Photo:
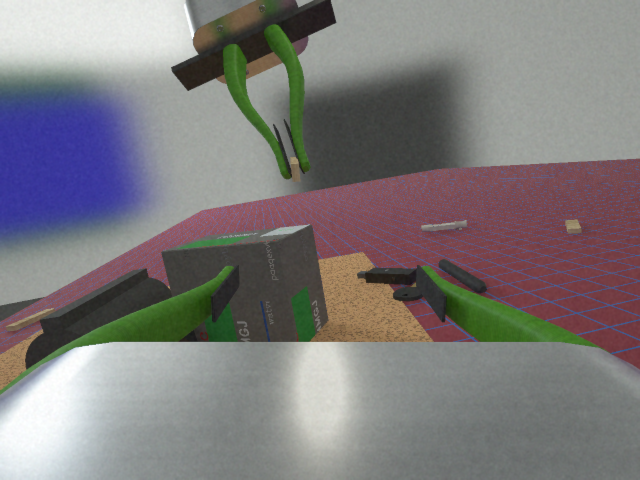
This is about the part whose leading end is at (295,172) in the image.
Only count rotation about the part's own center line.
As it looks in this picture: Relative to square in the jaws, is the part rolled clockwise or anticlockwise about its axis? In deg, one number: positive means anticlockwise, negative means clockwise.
-17.9
